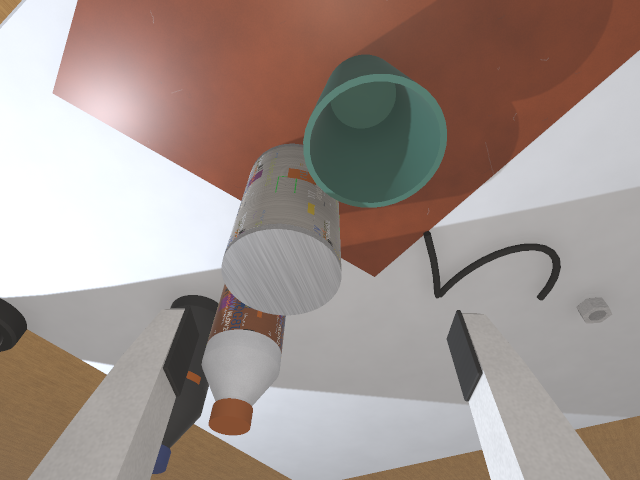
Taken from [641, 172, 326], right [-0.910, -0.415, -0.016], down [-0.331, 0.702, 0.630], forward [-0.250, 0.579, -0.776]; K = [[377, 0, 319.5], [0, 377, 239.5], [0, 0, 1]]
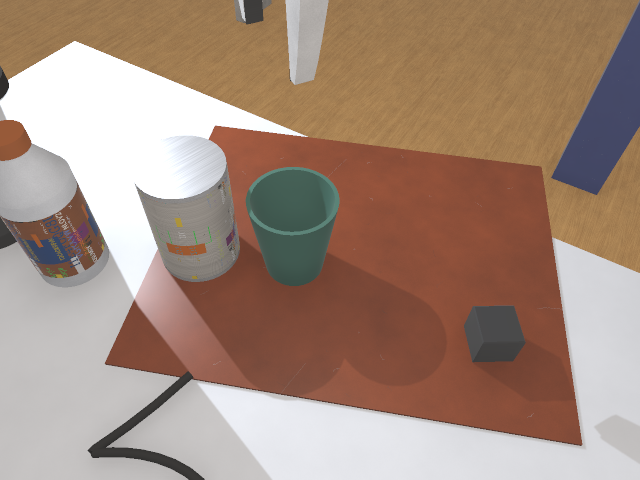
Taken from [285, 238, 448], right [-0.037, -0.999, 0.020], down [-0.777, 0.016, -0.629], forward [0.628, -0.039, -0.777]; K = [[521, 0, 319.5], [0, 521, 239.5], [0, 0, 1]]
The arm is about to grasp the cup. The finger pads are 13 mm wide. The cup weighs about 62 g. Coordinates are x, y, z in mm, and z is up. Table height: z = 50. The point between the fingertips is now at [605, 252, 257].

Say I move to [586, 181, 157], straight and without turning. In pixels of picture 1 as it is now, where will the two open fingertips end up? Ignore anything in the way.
[348, 33] and [534, 35]

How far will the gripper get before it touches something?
All the way

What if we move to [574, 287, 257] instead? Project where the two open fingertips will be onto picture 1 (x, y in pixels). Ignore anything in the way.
[258, 400] and [461, 403]

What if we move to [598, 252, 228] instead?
[235, 261] and [445, 264]

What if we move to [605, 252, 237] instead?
[211, 274] and [436, 277]

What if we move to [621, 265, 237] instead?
[154, 282] and [371, 285]

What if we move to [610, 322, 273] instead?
[125, 467] and [331, 471]

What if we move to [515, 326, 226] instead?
[348, 402] and [489, 404]
